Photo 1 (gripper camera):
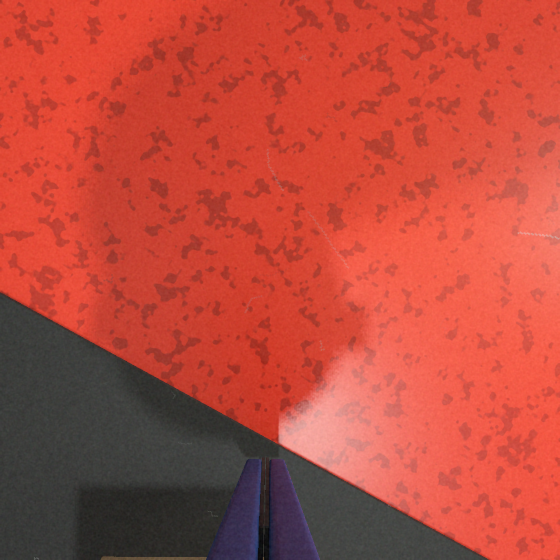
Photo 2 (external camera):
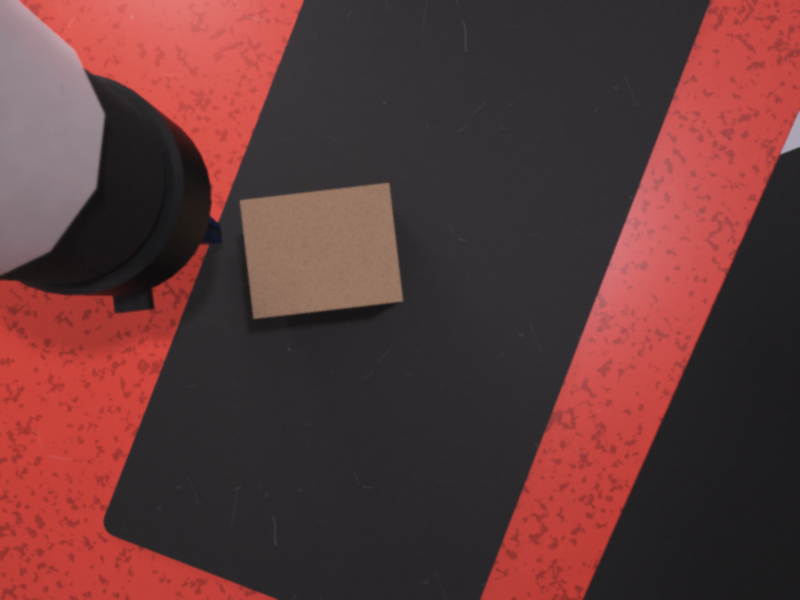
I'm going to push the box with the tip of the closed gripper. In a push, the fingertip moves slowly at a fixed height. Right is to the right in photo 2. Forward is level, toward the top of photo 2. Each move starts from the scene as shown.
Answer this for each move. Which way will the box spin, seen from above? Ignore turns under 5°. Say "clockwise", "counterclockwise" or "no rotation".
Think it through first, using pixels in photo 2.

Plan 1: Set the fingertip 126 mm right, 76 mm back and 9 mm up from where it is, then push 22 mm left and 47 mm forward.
Center of mass: [330, 256]
Path: [414, 355] to [377, 279]
Looking along the push, its line passes 19 mm right of the center of mass.
Pushing on the right turns it counterclockwise.
Answer: counterclockwise

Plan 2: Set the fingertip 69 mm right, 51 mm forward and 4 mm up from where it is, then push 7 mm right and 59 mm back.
Center of mass: [330, 256]
Path: [321, 151] to [332, 245]
The line of the push goes through the center of mass.
That leaves almost no lever to turn it.
Answer: no rotation

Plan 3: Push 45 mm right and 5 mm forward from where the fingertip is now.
Center of mass: [330, 256]
Path: [214, 234] to [285, 226]
Looking along the push, its line passes 25 mm left of the center of mass.
Pushing on the left turns it clockwise.
Answer: clockwise
